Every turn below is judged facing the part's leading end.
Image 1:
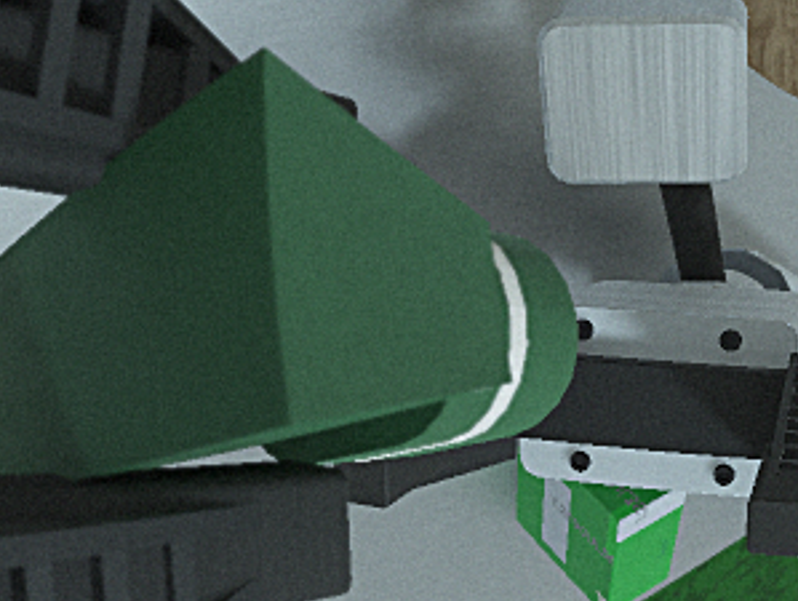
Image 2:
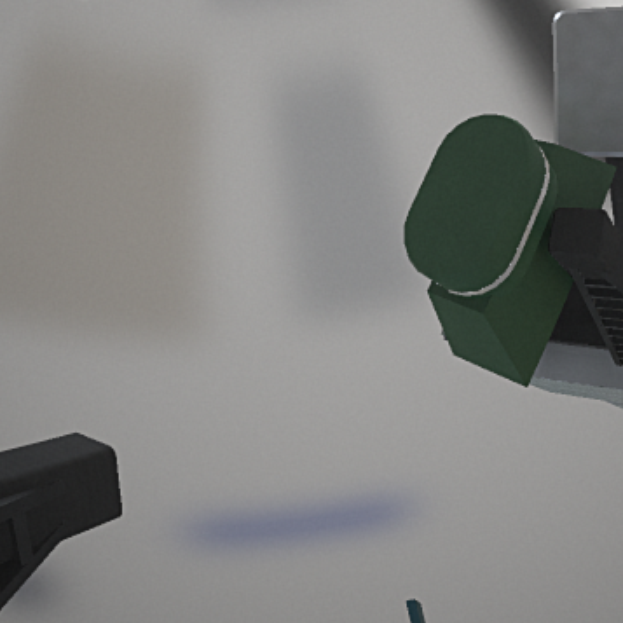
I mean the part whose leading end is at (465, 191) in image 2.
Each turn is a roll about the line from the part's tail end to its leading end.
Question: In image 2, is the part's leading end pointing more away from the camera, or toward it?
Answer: Toward
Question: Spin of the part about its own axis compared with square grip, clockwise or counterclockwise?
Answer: Clockwise
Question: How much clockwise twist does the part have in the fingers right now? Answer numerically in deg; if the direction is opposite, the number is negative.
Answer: 12.6
